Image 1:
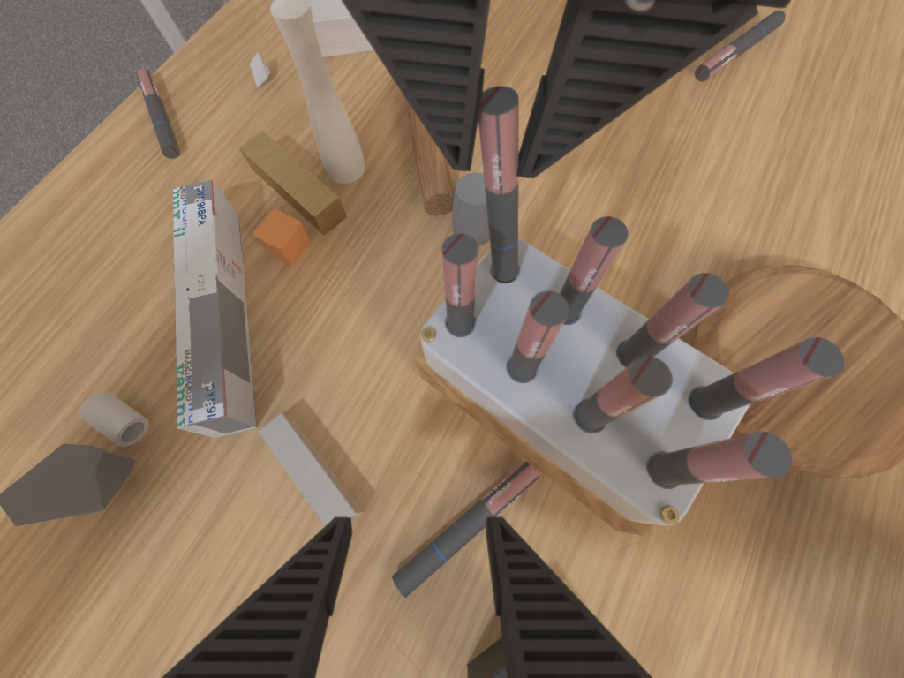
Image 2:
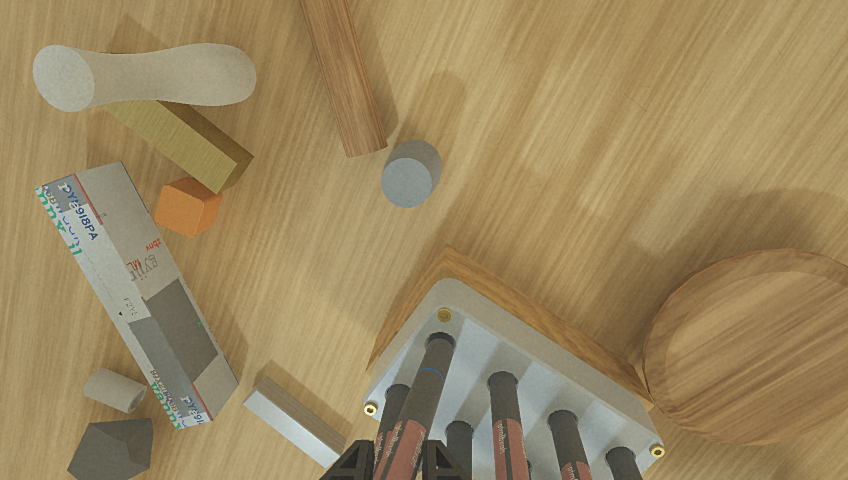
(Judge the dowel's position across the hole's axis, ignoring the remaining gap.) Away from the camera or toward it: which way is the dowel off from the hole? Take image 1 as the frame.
toward
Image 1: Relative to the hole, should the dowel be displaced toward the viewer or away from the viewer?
Away from the viewer
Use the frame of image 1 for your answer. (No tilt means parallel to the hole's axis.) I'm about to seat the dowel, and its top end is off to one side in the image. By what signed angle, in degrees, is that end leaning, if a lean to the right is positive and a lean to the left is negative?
-7°
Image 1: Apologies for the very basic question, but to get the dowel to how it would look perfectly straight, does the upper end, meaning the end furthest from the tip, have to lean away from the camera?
No
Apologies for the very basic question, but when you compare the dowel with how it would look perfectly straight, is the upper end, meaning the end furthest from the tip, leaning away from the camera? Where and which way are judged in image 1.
Yes
